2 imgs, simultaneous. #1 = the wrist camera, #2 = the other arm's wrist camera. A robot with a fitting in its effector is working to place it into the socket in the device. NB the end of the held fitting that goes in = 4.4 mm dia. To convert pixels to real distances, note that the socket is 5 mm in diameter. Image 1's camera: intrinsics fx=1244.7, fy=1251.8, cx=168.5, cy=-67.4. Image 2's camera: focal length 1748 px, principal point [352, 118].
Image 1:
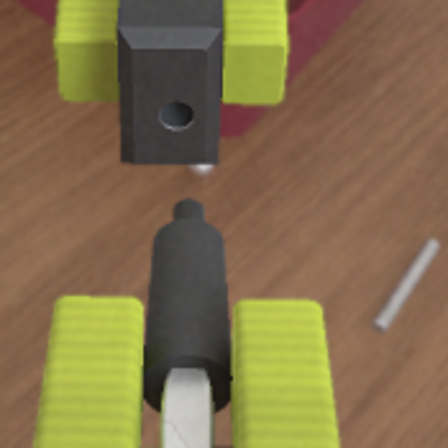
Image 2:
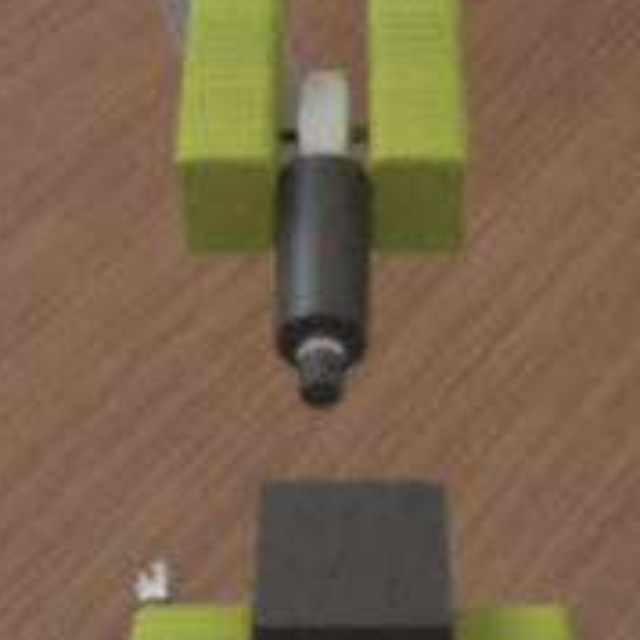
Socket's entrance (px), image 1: [176, 116]
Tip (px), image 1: [188, 210]
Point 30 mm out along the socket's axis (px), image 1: [172, 276]
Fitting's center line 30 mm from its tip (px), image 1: [187, 396]
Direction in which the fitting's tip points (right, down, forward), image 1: [0.02, -0.50, 0.86]
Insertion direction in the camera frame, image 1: [0.02, -0.56, 0.83]
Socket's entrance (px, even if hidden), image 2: [339, 575]
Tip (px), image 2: [320, 395]
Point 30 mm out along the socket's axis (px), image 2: [341, 332]
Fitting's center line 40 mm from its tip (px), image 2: [324, 120]
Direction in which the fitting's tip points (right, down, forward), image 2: [0.00, 0.66, -0.75]
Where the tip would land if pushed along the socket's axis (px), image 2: [317, 565]
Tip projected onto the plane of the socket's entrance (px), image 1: [190, 109]
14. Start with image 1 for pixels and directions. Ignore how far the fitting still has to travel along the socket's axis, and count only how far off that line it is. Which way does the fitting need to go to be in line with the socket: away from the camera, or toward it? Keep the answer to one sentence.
It needs to go away from the camera.
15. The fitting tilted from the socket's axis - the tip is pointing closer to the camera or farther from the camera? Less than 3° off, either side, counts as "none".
Farther
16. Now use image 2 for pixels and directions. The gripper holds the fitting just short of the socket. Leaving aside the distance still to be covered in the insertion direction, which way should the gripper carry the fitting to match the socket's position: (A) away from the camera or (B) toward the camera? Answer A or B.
A
